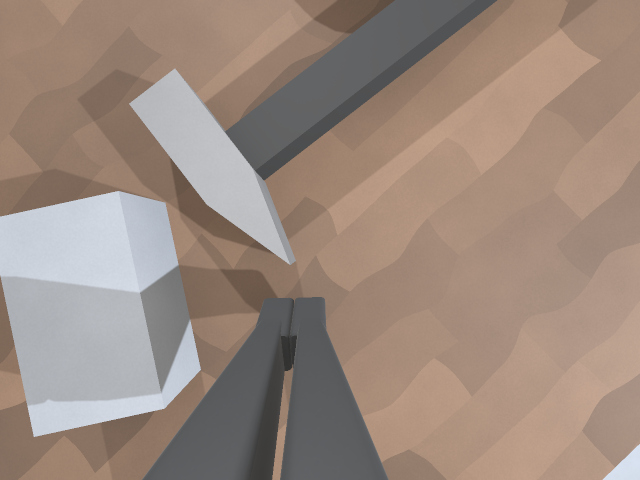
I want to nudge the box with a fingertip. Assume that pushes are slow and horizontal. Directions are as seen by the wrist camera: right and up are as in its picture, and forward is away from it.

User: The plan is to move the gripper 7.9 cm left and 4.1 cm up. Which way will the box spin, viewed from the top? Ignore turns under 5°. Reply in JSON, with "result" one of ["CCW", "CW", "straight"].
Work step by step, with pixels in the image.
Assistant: The push goes from (295, 314) to (85, 204).
In the image, it goes mostly left.
The center of mass is at (108, 304).
The push's line passes above the center of mass.
Pushing left, above the center of mass, turns it counterclockwise.
Answer: {"result": "CCW"}

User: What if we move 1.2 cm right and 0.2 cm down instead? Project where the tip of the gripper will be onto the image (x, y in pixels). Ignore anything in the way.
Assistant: (327, 320)
